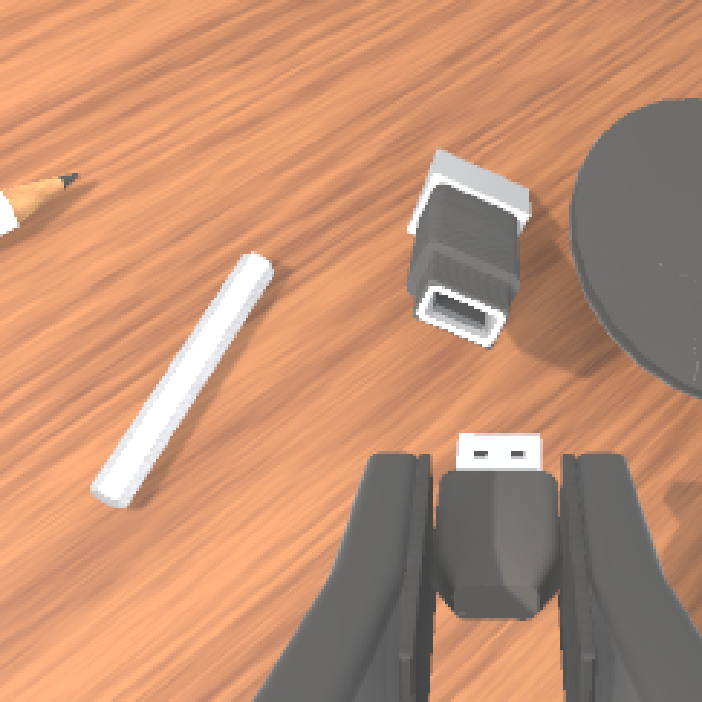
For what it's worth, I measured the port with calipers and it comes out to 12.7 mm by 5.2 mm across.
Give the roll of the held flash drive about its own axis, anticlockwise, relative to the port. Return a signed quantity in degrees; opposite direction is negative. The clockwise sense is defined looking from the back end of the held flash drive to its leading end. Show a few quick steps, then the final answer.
Across its leading end, its midline runs from [459, 446] to [540, 446]
Matched to the port, that would run from [462, 431] to [536, 461]
So it's rolled about 25° anticlockwise
Final answer: +25

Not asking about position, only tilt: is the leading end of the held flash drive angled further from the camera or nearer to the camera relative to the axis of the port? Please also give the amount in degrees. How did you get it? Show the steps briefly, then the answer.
If it were straight, the held flash drive would be seen about 32° from end-on
It's seen about 32° from end-on
Its back end leans 32 - 32 = 0°
Final answer: 0 deg

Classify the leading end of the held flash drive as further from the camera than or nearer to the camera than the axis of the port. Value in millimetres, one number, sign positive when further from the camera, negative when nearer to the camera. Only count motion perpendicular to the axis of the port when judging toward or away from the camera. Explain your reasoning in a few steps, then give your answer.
Leading end at [499, 446], port at [461, 315]
Gap along the axis ≈ 40.0 mm
Pushed straight in, it lands at [500, 326]
Its miss has a component of 8.7 px further from the camera
Scale that way ≈ 5.05 px/mm
Offset = 8.7 / 5.05 = 1.7 mm
Final answer: +1.7

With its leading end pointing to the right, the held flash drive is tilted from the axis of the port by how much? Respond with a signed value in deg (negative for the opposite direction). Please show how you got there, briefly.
Leading end at [499, 446]
30 mm back along its center line: [496, 575]
If it were straight, that would be at [499, 576]
The difference has a component of 2.8 px to the left
At about 8.04 px/mm, that's 2.8 / 8.04 = 0.3 mm
Its back end leans asin(0.3 / 30) = 1° that way, so its leading end points to the right
Final answer: +1
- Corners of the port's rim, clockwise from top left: [434, 289], [499, 317], [487, 341], [422, 313]
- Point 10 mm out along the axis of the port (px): [459, 341]
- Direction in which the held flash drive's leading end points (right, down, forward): [0.02, -0.41, 0.91]
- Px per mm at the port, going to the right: 5.6
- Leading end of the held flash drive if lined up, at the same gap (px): [451, 434]
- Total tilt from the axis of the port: 1 deg
